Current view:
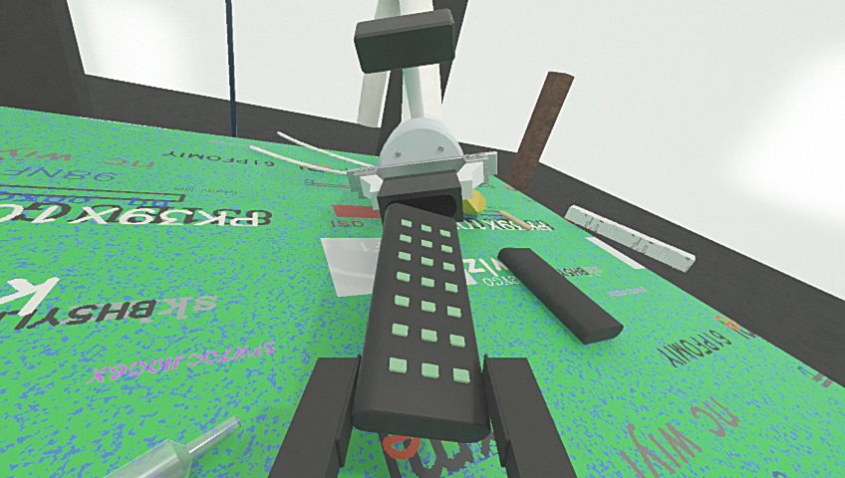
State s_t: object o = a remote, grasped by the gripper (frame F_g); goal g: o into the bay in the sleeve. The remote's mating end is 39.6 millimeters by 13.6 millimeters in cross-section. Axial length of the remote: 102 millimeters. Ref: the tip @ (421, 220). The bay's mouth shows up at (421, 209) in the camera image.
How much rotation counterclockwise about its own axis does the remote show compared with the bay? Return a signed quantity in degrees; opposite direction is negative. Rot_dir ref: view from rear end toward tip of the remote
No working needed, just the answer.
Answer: -25

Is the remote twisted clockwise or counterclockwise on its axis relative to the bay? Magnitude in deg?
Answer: Clockwise, 25°

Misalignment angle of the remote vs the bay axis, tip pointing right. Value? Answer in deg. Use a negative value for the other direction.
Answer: -1

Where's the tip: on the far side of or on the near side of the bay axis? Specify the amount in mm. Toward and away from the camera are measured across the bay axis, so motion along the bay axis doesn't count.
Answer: Far side, 3 mm

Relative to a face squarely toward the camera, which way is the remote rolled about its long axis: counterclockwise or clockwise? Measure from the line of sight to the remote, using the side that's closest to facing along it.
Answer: Clockwise

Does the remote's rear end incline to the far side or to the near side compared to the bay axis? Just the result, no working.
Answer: Far side

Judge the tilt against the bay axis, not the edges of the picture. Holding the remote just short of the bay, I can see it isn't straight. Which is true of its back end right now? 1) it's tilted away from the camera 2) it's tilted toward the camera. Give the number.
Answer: 1

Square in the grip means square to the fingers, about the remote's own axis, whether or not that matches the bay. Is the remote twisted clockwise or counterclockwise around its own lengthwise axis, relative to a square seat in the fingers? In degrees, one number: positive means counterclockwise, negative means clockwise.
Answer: -18

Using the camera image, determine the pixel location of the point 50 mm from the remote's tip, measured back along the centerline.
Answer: (421, 288)

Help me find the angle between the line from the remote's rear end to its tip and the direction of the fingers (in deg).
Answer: 15°

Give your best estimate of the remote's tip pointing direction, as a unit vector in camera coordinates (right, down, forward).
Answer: [-0.01, -0.61, 0.79]

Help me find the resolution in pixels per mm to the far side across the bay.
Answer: 1.6

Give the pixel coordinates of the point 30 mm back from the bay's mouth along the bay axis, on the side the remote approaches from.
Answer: (420, 233)

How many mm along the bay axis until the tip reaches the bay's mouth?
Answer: 9 mm

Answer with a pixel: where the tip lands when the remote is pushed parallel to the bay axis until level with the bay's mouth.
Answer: (421, 214)
